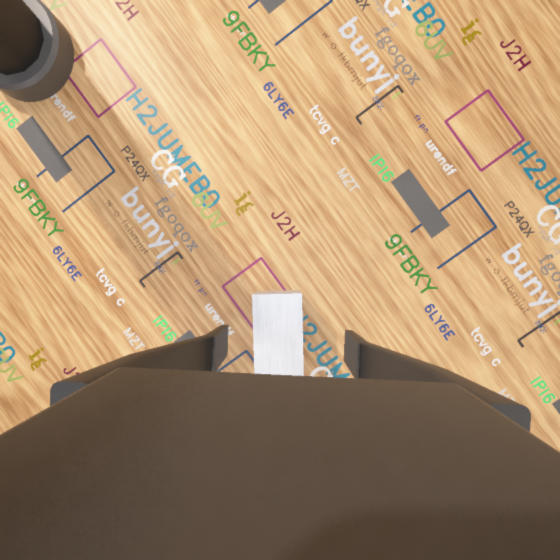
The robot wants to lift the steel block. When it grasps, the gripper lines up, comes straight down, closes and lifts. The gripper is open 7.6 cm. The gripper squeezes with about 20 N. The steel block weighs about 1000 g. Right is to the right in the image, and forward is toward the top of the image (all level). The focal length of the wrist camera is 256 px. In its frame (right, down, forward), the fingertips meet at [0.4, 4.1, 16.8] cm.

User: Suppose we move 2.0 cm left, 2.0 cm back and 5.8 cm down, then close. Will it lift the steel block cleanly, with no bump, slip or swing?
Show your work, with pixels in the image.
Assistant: Open fingertips: [221, 344] and [307, 348]
Their height above the table: 2.8 cm
Way in: clear.
The fingers overlap it by 1.3 cm from their tips.
Width at the pads: 4.1 cm
Once gripped, the pads press on it head-on.
Weight: about 1000 g
Center of mass: [279, 334], 0.9 cm horizontally from the middle of where it's gripped
The pads can hold that.
Answer: Yes.
